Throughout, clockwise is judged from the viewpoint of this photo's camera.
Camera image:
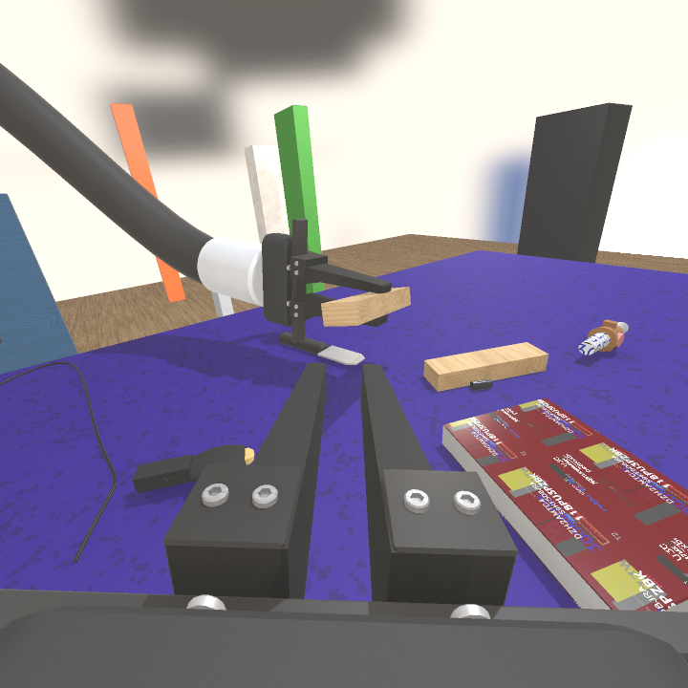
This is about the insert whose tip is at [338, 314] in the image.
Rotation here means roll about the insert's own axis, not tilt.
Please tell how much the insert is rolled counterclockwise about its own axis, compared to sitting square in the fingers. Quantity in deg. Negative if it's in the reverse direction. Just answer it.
15
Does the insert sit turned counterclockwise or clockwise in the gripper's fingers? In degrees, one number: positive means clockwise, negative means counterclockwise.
-15
